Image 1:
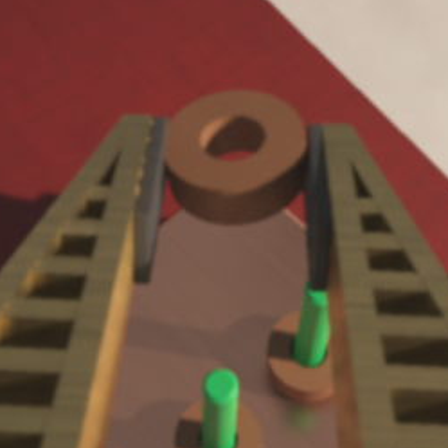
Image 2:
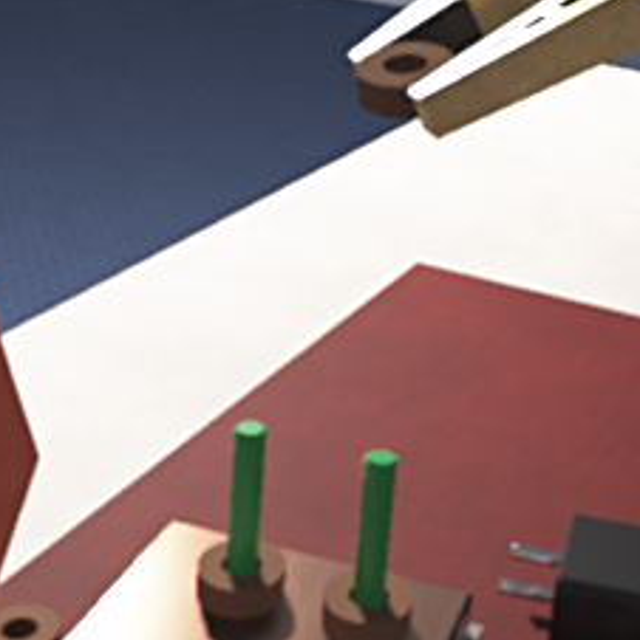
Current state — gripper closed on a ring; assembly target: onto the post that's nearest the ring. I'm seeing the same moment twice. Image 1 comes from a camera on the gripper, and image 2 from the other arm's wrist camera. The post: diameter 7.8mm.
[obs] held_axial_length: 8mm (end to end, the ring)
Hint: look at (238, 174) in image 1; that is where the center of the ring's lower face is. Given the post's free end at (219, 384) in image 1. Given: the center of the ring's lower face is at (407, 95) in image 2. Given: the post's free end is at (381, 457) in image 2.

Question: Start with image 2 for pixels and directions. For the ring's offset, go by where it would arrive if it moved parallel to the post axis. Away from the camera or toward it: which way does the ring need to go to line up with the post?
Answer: toward

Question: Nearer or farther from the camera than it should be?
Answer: farther

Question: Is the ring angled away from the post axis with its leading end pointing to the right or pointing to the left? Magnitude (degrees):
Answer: right, 8 degrees

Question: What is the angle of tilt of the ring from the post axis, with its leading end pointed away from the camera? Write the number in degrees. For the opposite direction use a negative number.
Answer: 13
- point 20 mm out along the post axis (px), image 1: (221, 348)
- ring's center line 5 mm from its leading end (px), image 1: (234, 151)
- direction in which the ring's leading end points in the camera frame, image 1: [0.09, 0.77, 0.63]
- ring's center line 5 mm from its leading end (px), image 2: (406, 75)
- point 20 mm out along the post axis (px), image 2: (388, 379)
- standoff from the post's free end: 87 mm
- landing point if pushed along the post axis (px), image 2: (375, 454)
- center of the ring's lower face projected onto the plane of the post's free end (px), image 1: (227, 381)

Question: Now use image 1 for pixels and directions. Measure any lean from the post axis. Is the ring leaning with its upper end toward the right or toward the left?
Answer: Its upper end is leaning toward the left.

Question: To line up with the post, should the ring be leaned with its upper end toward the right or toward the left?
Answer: Its upper end should be leaned toward the right.
